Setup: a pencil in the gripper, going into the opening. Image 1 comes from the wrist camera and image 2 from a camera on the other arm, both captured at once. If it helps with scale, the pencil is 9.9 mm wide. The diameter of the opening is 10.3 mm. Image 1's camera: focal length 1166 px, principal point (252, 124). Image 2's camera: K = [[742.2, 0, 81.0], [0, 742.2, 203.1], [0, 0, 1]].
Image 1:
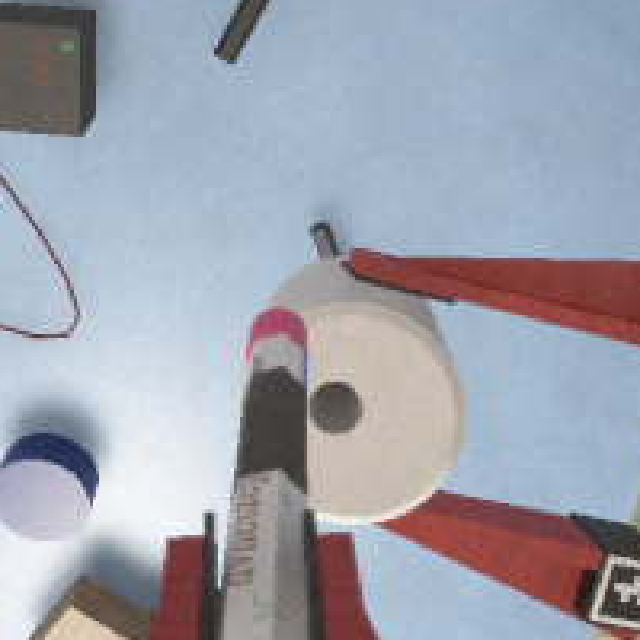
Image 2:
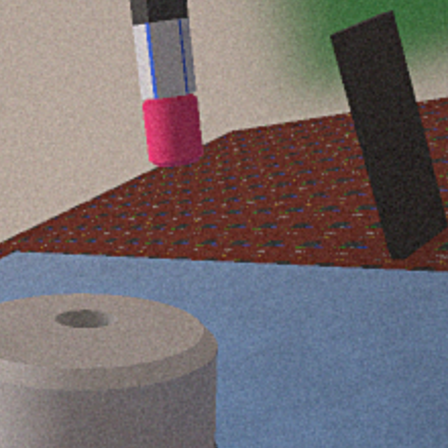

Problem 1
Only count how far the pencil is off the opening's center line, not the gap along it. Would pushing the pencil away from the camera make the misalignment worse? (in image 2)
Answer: Yes

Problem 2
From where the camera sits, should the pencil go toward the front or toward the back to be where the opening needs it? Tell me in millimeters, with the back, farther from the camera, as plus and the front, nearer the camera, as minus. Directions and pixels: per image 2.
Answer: -15.8 mm

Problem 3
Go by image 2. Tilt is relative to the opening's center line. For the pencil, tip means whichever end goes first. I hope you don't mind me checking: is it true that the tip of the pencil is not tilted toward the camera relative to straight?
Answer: Yes

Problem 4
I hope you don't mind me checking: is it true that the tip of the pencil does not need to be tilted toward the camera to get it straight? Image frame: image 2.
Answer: No

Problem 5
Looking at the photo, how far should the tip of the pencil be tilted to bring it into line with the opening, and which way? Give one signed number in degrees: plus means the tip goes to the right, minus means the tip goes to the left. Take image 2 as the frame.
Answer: -8°

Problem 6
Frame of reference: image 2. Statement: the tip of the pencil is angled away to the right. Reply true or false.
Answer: true
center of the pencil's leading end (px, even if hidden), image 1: (278, 333)
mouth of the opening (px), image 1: (335, 408)
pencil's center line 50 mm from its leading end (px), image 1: (269, 479)
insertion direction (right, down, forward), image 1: [0.07, -0.05, 1.00]
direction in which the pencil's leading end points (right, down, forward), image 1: [0.04, -0.19, 0.98]
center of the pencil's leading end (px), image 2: (176, 162)
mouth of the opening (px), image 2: (85, 318)
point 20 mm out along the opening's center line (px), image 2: (86, 199)
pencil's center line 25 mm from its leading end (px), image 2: (160, 21)
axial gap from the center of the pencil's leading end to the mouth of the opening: 24.8 mm
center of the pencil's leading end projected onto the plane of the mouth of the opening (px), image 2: (174, 295)
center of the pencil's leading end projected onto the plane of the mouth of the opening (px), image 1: (284, 304)

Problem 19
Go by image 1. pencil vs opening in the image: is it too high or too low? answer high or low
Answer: high

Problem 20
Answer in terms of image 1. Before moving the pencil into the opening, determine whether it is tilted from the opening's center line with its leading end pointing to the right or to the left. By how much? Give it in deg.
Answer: left, 1 deg

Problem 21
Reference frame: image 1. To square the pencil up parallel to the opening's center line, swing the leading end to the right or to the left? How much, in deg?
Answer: right, 1 deg
